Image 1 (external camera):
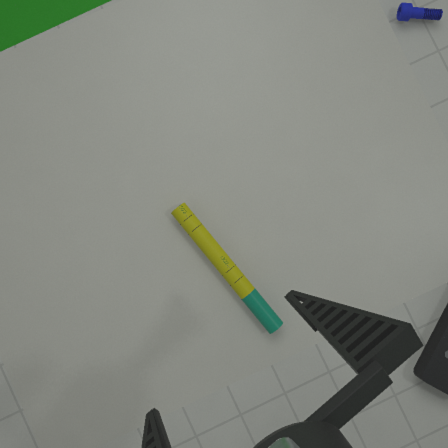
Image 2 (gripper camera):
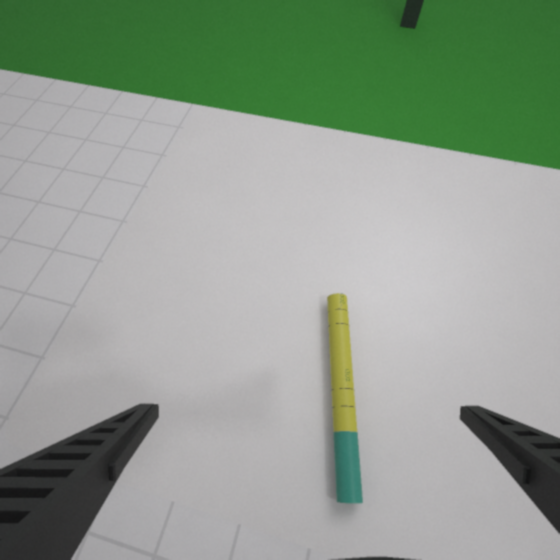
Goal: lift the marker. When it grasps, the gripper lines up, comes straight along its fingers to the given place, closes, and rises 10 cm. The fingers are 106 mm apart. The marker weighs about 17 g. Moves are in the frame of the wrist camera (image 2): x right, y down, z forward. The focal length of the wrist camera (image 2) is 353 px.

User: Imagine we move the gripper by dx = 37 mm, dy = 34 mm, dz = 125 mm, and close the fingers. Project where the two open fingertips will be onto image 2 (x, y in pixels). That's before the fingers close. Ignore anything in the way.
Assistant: (271, 393) and (421, 394)

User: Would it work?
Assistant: Yes.

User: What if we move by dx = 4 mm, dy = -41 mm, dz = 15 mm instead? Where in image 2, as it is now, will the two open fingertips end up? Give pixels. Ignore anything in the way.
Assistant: (182, 292) and (450, 294)

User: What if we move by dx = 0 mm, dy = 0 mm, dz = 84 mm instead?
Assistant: (207, 357) and (386, 358)
